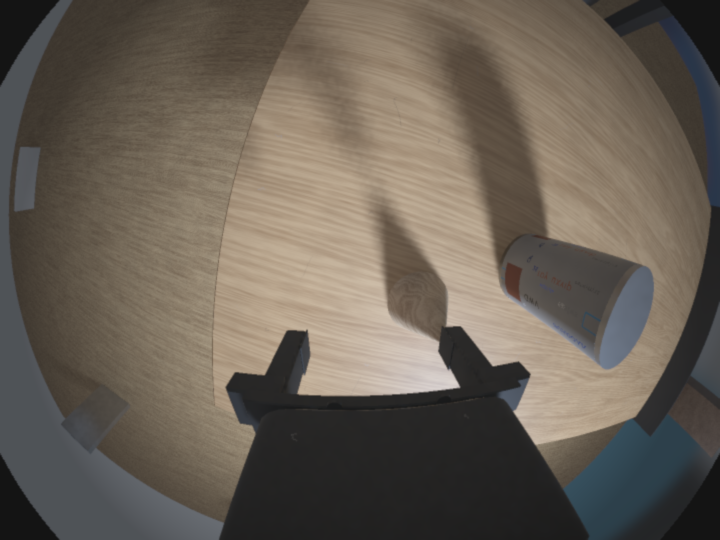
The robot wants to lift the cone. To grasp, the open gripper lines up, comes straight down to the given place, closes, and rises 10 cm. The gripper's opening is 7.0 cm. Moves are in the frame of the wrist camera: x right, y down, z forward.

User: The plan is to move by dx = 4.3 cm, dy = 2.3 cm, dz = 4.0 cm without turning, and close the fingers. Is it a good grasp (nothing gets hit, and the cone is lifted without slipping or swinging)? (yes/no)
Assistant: no

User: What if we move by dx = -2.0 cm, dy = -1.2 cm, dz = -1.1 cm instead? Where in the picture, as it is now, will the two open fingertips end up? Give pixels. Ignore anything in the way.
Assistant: (264, 323) and (407, 323)

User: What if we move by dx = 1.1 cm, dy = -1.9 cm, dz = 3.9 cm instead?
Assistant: (336, 298) and (438, 296)

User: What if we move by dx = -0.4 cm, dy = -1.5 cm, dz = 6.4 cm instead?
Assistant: (320, 299) and (410, 298)

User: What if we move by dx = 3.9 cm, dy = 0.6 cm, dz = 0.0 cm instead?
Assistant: (384, 354) and (499, 343)

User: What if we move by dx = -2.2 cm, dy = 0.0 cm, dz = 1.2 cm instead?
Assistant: (276, 334) and (396, 334)

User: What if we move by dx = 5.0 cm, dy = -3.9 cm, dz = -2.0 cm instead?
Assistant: (412, 268) and (537, 267)

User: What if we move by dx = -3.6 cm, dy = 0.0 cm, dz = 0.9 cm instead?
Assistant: (253, 333) and (372, 335)

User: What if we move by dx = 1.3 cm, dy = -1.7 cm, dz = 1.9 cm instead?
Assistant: (336, 306) and (450, 303)
